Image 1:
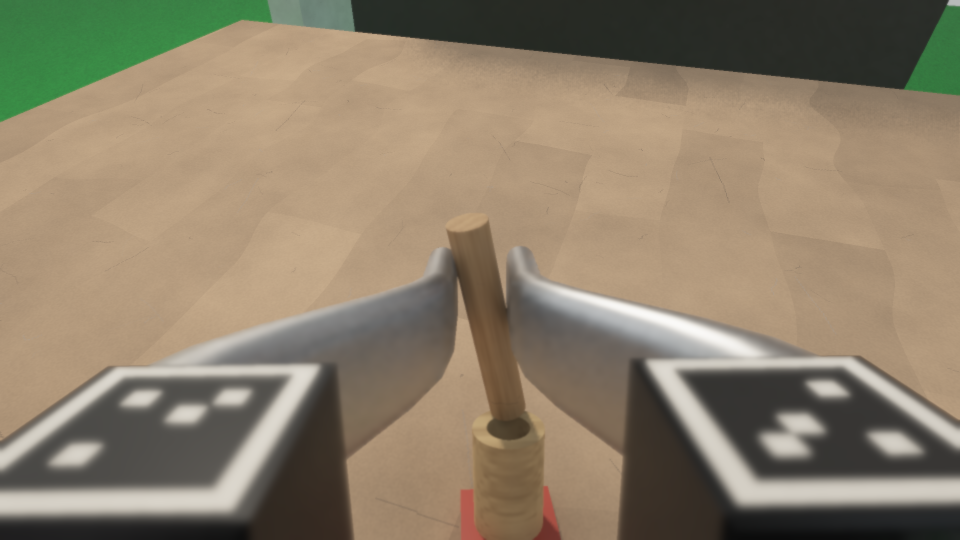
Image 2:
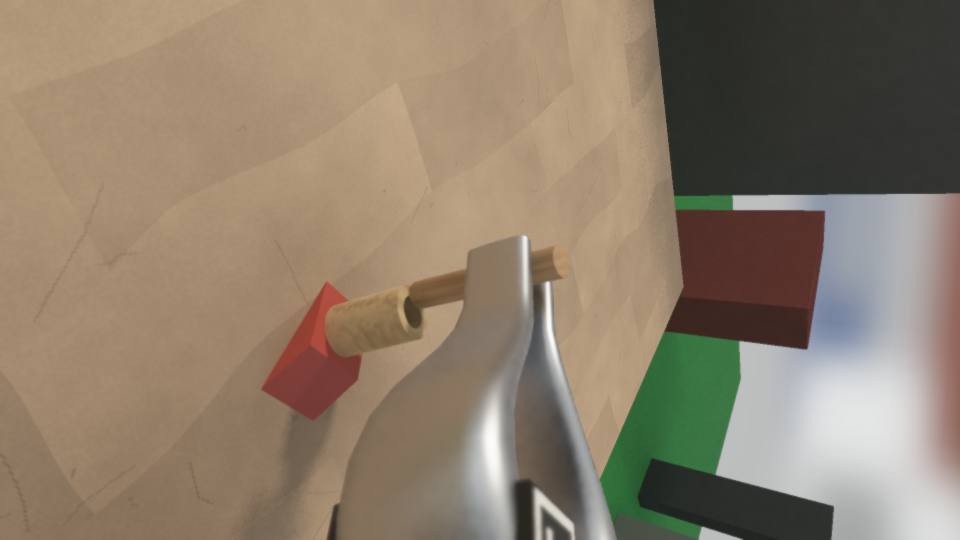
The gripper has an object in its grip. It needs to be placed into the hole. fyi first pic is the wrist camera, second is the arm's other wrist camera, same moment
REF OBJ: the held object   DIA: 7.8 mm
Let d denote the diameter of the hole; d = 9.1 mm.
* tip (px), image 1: [507, 407]
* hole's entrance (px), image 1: [508, 427]
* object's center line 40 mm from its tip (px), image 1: [471, 244]
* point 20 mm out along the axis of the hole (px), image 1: [508, 338]
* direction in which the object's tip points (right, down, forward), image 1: [0.19, 0.86, 0.47]
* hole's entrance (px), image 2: [412, 312]
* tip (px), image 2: [419, 295]
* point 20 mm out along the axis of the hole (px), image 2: [480, 294]
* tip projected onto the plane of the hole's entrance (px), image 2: [415, 296]
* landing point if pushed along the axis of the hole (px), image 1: [507, 412]
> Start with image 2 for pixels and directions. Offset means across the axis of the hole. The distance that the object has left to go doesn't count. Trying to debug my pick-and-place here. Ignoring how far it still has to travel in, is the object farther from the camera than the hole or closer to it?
Farther
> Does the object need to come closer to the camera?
Yes.
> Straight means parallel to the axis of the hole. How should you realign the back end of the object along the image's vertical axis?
Tilt it up
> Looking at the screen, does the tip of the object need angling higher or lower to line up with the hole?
Lower
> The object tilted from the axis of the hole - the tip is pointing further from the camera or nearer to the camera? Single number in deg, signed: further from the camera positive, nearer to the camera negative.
15
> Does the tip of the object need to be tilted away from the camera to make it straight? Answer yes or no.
no
